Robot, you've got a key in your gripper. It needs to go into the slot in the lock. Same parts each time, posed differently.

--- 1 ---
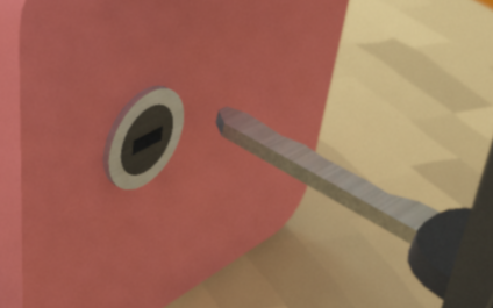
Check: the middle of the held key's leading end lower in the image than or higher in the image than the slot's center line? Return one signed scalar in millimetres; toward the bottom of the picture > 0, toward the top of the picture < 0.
-8.5
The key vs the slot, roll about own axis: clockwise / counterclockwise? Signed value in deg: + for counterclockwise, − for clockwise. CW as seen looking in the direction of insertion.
-3
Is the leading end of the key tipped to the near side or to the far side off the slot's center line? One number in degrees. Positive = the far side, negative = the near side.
-1
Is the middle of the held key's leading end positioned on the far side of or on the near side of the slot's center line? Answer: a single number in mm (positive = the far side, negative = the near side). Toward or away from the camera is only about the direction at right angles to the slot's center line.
-2.7

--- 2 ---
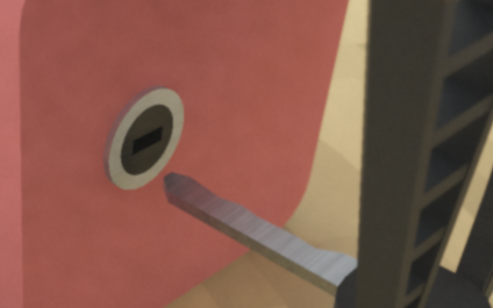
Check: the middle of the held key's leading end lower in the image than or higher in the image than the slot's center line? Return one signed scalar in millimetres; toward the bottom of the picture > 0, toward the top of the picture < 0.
4.1
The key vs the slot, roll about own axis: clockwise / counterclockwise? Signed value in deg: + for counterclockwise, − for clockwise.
6
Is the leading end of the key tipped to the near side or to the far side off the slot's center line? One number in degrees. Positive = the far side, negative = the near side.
0
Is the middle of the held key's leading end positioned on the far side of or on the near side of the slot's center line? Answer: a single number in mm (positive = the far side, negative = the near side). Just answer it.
4.1

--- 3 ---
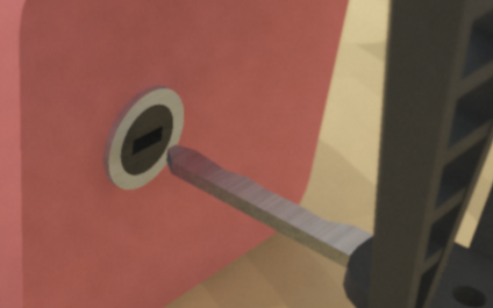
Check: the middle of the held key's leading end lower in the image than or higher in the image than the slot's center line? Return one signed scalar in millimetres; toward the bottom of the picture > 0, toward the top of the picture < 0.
0.0
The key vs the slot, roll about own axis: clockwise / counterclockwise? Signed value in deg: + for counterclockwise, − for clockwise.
0
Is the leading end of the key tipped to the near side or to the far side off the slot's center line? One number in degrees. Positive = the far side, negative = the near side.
0
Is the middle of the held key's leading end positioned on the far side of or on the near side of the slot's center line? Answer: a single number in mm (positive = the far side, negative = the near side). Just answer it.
0.0

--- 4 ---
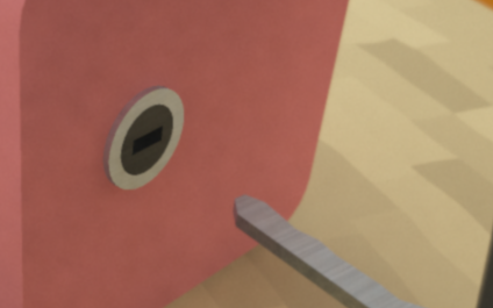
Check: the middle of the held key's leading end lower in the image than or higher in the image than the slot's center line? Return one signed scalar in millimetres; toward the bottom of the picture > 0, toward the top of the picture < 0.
1.9
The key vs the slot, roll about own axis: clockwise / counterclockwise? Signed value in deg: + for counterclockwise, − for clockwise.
0
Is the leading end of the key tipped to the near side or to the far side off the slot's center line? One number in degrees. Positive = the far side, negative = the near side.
7
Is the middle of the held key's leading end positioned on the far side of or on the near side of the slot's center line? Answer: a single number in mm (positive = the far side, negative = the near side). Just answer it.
-2.3
